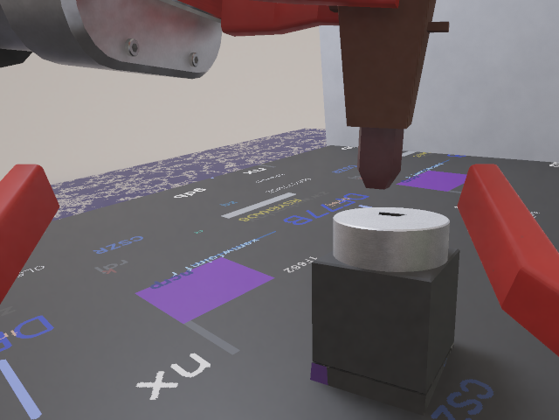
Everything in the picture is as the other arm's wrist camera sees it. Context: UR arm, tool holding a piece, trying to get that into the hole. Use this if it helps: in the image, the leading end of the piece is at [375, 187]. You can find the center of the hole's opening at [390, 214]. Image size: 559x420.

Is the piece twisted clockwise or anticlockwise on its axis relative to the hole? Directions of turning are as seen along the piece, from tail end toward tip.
Anticlockwise
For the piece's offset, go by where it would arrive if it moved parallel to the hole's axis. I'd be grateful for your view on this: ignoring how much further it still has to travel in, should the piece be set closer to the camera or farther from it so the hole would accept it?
farther
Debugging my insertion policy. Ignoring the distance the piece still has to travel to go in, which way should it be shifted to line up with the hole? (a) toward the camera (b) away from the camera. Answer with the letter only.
b
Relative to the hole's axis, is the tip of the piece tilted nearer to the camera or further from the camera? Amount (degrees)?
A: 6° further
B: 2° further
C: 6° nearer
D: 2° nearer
A
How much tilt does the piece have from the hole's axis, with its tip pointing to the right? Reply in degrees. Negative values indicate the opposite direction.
-2
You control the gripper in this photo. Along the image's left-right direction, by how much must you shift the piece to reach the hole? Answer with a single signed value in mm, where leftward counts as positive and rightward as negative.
-6 mm
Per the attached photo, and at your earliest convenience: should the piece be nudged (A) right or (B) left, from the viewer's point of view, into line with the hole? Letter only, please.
A
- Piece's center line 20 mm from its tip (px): [380, 121]
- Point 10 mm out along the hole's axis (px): [391, 196]
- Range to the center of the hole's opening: 25.6 cm
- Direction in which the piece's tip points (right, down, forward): [-0.01, 0.96, 0.30]
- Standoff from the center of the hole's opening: 30 mm
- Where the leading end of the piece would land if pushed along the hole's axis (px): [373, 280]
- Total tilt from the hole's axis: 6°
